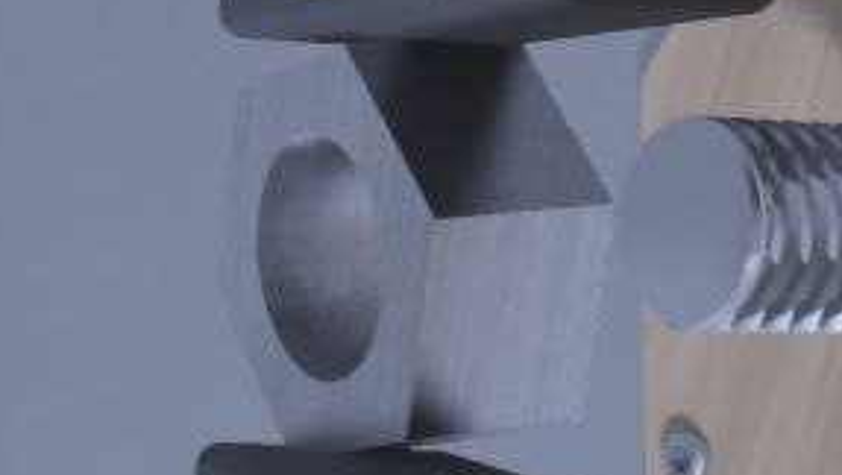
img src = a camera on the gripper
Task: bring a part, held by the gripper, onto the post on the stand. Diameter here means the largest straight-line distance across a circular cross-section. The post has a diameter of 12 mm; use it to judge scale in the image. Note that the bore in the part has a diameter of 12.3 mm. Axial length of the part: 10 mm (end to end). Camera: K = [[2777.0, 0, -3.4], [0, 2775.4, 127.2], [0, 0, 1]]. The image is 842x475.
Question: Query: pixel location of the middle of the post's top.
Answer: (682, 223)
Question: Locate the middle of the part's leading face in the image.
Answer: (492, 241)
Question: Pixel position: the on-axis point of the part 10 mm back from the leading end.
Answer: (321, 257)
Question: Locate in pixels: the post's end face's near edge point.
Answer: (757, 225)
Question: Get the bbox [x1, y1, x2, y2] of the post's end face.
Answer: [613, 116, 757, 331]
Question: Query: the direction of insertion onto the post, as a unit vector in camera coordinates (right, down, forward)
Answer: [0.90, 0.04, 0.44]
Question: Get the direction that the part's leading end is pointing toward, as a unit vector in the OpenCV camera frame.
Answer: [0.91, -0.06, 0.40]
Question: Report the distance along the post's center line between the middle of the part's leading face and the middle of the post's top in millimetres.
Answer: 13.3 mm
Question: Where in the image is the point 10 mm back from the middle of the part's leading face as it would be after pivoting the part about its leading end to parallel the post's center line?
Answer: (326, 236)
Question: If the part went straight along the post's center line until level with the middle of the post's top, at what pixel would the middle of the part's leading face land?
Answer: (696, 248)
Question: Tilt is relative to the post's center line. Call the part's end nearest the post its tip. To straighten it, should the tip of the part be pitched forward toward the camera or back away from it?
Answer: The tip should be pitched back away from the camera.
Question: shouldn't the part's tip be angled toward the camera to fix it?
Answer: no
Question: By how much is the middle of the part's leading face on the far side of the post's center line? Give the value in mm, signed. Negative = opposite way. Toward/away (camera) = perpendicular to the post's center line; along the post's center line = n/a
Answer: -1.2
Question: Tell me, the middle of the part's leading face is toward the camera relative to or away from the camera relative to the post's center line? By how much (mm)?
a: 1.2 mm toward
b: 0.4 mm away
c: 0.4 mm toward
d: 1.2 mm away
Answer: a
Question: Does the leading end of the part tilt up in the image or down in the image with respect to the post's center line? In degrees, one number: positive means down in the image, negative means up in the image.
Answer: -6
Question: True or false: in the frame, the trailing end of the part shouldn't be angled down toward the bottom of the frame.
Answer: True
